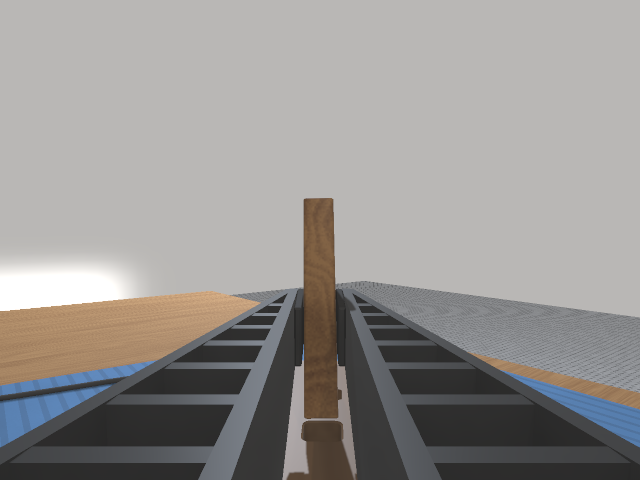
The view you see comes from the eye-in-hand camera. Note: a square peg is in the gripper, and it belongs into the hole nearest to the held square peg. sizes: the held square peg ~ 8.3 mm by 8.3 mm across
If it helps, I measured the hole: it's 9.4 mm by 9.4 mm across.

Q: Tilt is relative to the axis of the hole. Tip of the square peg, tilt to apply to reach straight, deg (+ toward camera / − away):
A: -23°
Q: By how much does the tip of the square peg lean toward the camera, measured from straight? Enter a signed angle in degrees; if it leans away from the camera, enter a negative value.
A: 23°
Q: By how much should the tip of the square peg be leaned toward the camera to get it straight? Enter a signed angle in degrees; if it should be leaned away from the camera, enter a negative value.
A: -23°
